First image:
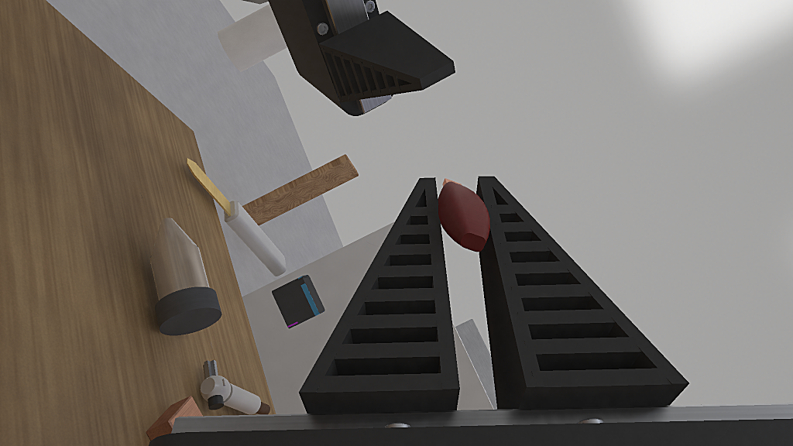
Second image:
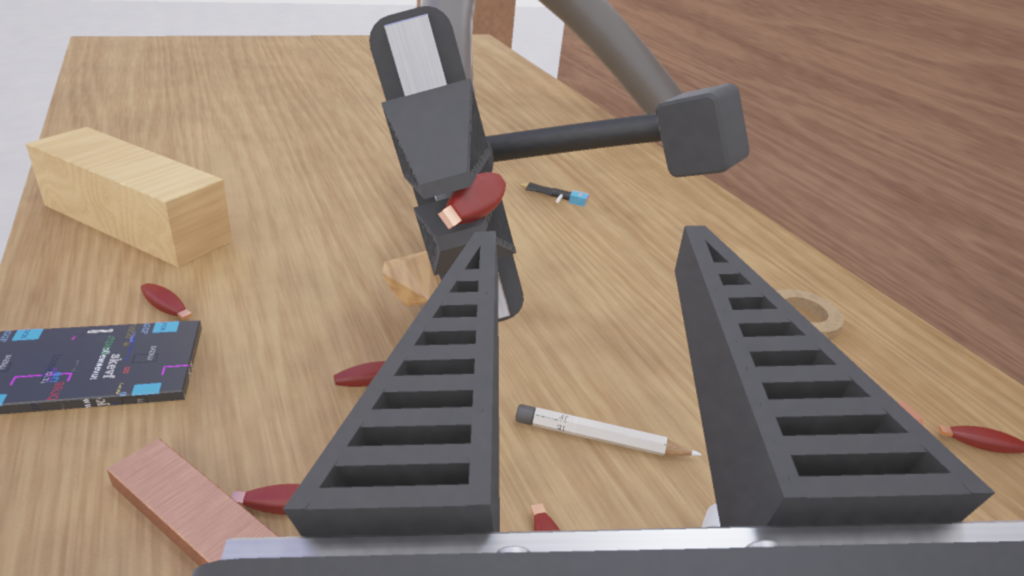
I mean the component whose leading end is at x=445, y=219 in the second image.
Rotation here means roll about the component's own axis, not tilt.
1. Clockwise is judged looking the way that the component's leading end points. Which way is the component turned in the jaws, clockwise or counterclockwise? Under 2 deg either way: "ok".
Clockwise

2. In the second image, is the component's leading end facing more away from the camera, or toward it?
Toward
